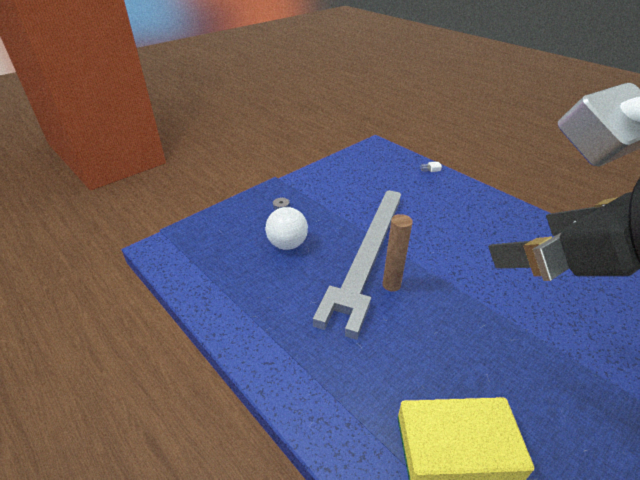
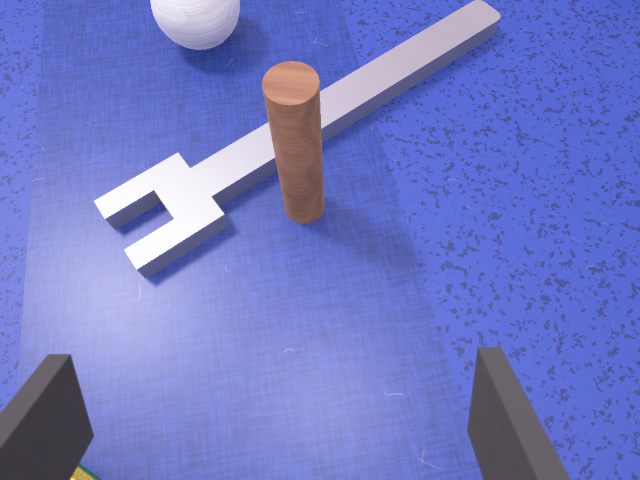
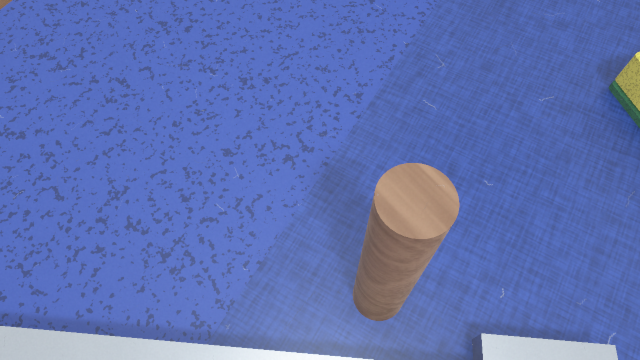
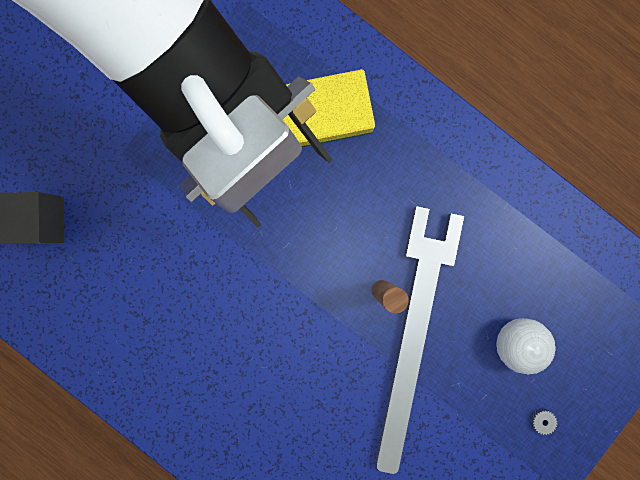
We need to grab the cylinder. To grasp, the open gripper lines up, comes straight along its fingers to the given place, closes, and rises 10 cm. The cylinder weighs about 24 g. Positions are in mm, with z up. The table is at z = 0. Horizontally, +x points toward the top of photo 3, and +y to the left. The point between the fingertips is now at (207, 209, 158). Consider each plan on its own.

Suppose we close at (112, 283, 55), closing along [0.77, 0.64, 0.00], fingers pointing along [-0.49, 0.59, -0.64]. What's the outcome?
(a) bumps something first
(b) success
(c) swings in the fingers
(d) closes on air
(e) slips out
b

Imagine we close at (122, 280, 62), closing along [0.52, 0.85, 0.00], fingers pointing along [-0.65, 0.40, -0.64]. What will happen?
It slips out as the fingers close.

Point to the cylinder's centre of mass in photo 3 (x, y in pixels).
(392, 259)

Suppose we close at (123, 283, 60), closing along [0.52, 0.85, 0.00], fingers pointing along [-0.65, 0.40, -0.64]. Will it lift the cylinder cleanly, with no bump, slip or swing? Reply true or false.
false

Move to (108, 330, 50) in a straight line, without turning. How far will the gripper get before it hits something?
About 144 mm

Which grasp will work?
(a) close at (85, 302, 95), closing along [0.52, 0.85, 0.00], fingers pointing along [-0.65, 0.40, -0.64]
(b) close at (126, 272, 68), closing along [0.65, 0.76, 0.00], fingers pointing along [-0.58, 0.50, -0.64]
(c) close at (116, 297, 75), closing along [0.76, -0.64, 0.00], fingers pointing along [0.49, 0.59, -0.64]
(c)

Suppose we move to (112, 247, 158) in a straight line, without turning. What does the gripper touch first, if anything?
Nothing

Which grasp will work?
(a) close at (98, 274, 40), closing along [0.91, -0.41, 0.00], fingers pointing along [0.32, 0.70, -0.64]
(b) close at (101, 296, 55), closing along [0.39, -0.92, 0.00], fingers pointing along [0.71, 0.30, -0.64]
(b)

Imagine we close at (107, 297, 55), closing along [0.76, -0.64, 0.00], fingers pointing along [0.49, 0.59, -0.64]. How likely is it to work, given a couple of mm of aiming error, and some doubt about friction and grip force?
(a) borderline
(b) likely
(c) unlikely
b

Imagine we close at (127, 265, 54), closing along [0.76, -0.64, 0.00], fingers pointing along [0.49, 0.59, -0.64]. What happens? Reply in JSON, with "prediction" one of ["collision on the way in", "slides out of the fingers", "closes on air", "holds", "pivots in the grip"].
{"prediction": "collision on the way in"}

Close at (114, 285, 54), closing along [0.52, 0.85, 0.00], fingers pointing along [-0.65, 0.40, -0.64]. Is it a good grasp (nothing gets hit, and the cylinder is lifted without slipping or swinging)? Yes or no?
Yes
